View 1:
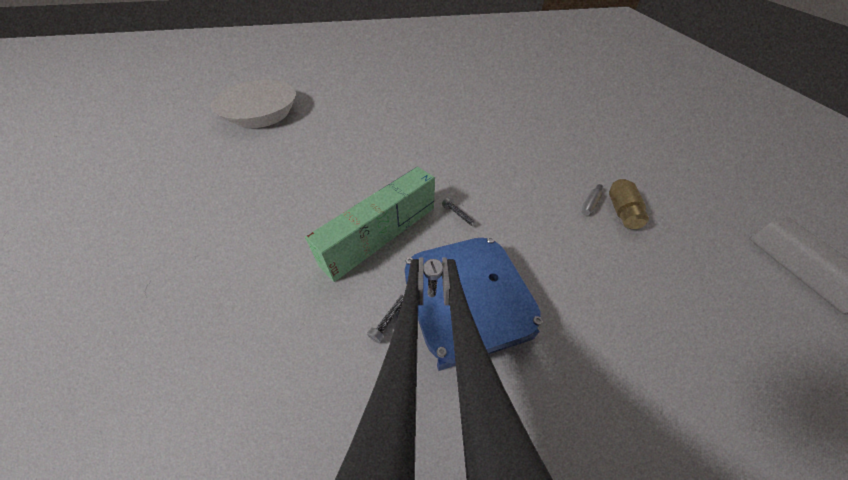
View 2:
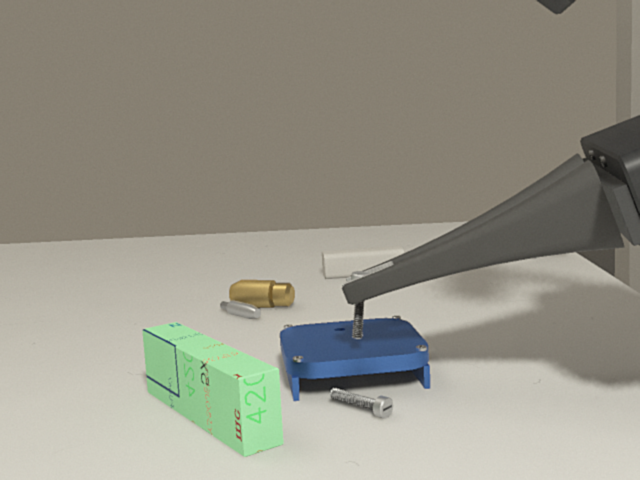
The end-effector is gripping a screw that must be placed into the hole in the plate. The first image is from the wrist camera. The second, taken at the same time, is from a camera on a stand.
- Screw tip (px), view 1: (431, 293)
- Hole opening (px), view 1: (493, 277)
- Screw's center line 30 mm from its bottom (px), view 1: (433, 269)
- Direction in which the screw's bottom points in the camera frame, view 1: [0.00, 0.54, 0.84]
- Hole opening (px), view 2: (339, 329)
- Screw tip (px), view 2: (357, 337)
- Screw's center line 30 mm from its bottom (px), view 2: (361, 277)
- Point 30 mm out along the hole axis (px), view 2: (337, 274)
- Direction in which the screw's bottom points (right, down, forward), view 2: [-0.05, 0.98, 0.19]
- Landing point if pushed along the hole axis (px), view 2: (357, 351)
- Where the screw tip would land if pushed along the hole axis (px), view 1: (431, 299)
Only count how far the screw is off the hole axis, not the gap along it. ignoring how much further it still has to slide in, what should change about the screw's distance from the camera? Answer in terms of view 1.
make it farther
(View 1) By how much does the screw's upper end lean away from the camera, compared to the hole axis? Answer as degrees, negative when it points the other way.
-6
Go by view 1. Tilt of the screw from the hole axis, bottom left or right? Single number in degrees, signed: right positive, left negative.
-1
